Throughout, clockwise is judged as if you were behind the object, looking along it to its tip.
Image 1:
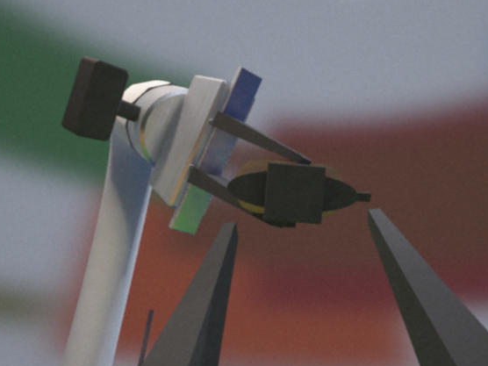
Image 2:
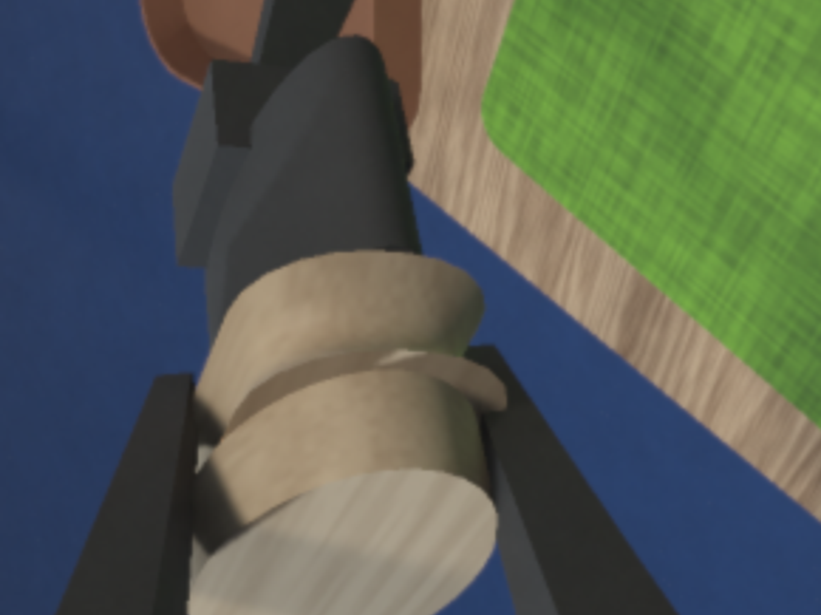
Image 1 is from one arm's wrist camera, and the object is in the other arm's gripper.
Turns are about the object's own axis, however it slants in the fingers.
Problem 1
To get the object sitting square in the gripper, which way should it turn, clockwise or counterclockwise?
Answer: counterclockwise
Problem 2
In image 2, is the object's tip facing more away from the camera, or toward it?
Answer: away
